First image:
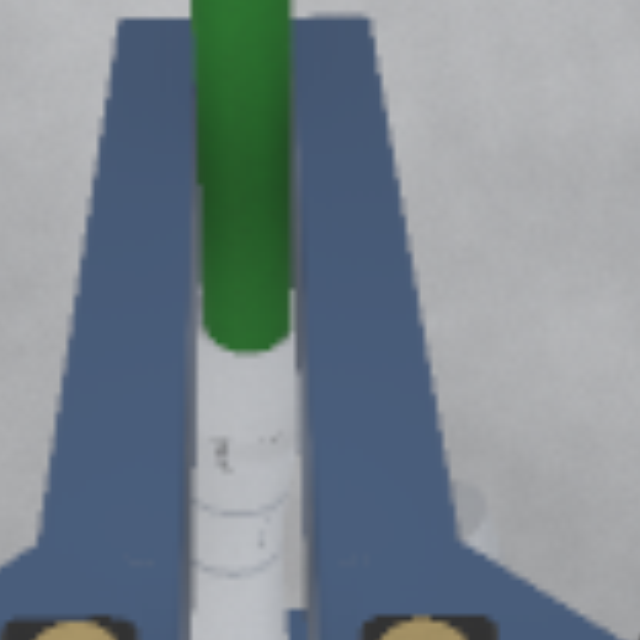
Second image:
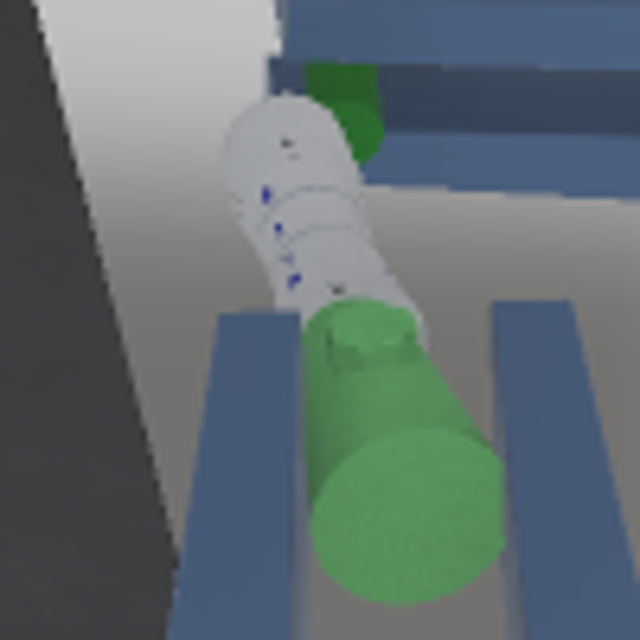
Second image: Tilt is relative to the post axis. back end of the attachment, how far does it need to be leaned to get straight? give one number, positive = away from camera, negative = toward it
+3.2°

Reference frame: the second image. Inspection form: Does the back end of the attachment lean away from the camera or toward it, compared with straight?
The back end leans 3.2° toward the camera.

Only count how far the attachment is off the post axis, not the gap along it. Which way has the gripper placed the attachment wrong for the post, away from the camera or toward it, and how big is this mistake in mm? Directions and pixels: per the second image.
Toward the camera, 0.8 mm.

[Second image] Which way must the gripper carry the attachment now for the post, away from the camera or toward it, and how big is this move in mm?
Away from the camera, 0.8 mm.

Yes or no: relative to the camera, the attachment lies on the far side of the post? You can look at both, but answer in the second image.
No

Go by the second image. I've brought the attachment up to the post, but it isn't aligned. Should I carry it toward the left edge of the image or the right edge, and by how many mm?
The right edge, 5.9 mm

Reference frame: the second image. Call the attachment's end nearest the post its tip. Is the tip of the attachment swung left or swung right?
It's swung left.
